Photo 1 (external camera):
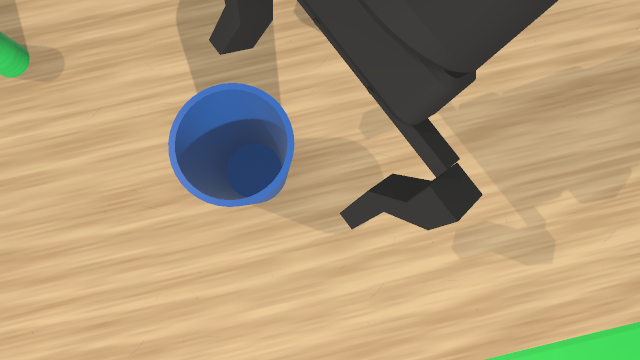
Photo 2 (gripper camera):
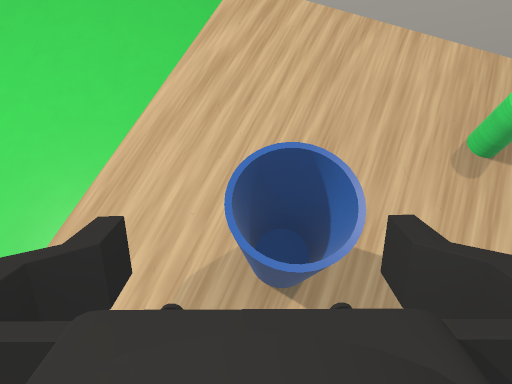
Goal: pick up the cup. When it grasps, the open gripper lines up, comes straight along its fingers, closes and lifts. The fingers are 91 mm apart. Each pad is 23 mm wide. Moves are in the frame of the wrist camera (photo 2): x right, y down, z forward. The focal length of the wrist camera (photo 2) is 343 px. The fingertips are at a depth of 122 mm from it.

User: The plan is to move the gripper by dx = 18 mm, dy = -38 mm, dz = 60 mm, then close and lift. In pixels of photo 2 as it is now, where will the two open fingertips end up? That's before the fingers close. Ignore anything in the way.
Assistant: [205, 155] and [376, 154]

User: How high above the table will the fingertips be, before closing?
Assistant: 89 mm

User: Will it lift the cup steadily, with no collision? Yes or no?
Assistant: Yes

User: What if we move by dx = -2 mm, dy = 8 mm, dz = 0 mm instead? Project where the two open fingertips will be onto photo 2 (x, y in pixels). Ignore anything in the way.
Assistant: [122, 268] and [378, 267]

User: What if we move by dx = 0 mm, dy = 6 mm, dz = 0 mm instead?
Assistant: [128, 262] and [384, 261]
